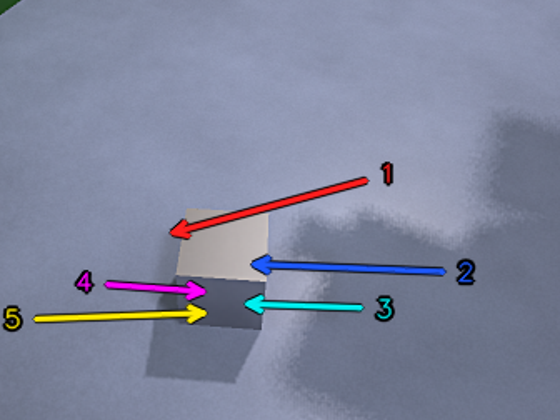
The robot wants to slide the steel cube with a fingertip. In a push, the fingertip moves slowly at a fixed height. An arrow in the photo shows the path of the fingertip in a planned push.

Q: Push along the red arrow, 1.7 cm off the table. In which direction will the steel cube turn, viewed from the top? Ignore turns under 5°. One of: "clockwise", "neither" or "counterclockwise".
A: counterclockwise
